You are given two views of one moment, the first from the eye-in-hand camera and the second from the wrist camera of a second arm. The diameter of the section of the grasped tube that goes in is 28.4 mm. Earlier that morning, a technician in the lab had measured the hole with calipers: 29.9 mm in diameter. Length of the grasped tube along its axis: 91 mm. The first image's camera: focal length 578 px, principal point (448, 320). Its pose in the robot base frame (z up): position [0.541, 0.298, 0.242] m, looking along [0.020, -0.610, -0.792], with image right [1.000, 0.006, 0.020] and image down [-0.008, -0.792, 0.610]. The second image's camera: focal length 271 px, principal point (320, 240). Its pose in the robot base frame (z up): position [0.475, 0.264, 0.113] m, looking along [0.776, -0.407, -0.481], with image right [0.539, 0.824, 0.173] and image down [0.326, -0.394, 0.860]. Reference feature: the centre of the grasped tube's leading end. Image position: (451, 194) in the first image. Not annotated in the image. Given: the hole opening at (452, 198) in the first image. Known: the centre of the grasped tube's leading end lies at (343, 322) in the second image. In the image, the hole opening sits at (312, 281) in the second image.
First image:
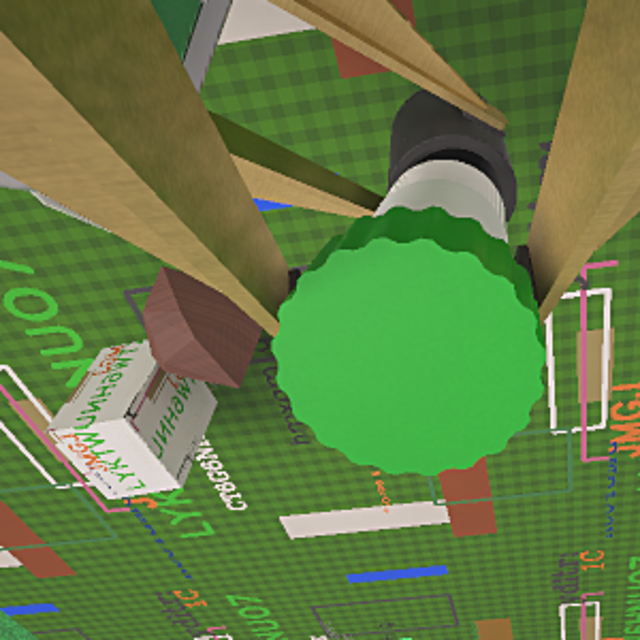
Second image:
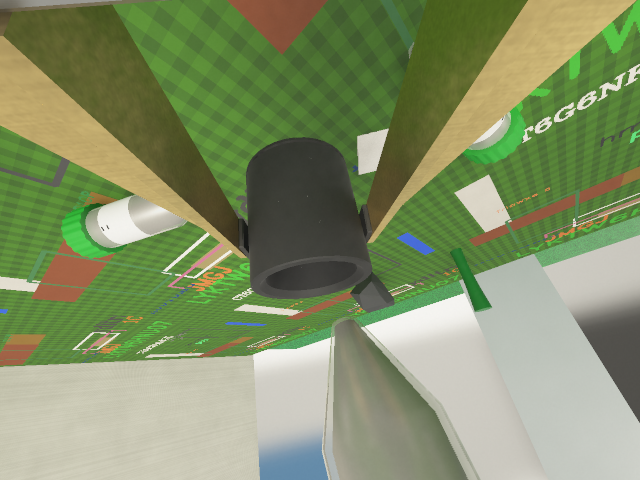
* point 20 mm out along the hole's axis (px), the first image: (456, 233)
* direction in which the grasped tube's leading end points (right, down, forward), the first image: [0.07, -0.44, 0.90]
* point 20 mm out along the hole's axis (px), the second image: (322, 347)
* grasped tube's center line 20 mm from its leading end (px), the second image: (372, 400)
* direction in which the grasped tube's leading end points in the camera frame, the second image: [-0.28, -0.73, 0.62]
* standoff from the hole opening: 14.9 mm
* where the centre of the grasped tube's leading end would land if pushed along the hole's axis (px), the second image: (334, 272)
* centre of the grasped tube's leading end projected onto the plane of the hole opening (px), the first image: (448, 170)
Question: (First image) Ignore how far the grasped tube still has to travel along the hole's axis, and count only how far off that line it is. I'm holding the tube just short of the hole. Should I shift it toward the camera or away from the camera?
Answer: I should shift it away from the camera.
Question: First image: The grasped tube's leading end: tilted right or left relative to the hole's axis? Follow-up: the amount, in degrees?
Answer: right, 5 degrees
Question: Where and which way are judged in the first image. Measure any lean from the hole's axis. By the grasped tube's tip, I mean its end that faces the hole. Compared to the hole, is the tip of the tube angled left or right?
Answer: Right.
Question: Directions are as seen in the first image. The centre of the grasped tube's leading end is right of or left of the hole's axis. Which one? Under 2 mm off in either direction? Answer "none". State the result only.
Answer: none
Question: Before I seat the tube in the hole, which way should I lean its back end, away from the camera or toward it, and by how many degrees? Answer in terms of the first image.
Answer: Away from the camera, by 15 degrees.
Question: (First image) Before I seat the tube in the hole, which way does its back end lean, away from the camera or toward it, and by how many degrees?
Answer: Toward the camera, by 15 degrees.
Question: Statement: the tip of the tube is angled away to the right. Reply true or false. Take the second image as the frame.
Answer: false
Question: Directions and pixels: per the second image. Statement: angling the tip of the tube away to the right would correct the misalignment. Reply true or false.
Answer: true
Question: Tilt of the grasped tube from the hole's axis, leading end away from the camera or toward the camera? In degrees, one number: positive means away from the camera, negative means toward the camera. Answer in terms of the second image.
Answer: +13
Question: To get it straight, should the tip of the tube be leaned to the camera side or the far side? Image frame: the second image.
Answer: Lean it 13° to the camera side.
